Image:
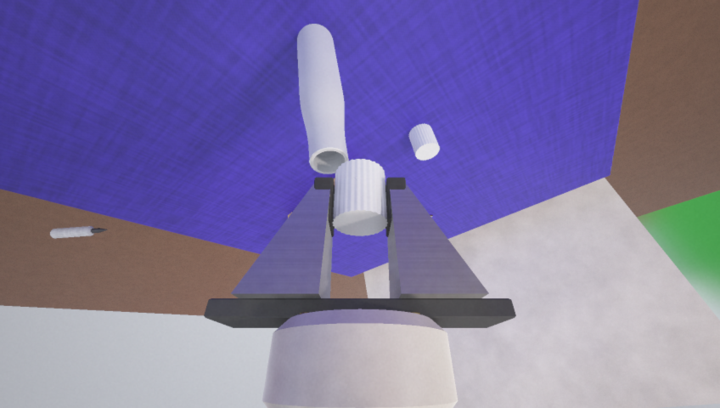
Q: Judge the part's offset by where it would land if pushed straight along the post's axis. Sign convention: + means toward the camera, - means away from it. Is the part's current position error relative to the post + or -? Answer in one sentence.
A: The error is -.
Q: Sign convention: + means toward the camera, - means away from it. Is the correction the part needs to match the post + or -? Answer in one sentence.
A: The correction is +.
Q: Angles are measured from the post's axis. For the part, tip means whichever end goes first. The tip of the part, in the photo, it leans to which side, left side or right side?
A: right
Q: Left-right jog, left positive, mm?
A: 14 mm
